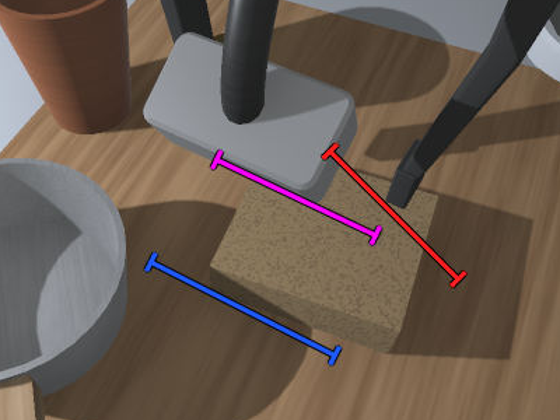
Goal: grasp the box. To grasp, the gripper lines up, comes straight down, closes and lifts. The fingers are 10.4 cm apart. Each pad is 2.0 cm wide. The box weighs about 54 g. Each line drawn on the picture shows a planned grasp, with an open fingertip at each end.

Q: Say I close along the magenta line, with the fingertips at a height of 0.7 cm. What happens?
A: A finger hits the box on the way in.
